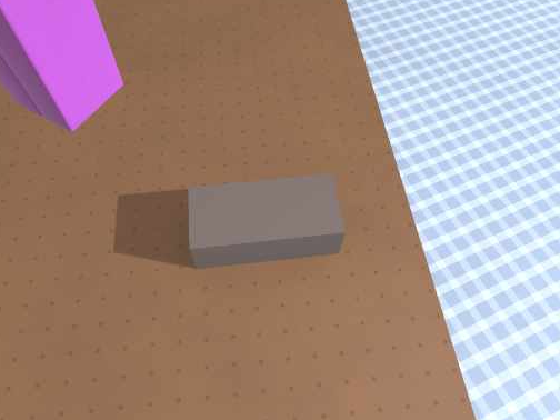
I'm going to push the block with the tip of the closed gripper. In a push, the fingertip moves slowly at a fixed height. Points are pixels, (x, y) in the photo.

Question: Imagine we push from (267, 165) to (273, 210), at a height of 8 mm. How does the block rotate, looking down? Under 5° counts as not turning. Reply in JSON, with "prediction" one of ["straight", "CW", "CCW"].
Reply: {"prediction": "CW"}
